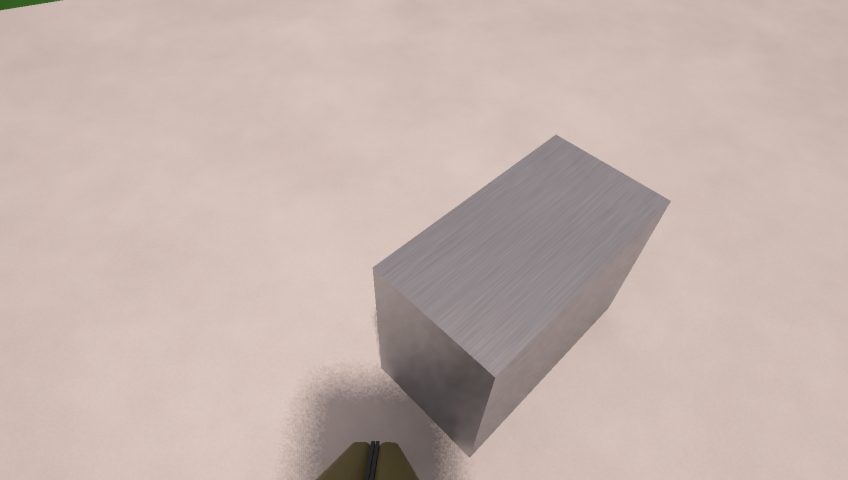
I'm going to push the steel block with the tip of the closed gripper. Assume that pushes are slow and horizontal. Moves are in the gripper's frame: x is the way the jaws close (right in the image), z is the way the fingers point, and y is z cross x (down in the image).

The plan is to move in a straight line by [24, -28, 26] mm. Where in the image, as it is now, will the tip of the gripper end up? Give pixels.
[456, 343]

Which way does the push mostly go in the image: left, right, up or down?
up

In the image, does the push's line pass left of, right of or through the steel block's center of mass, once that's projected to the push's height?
Left of it

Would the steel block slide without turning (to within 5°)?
No

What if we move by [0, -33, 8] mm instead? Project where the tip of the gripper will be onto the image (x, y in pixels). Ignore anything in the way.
[379, 341]
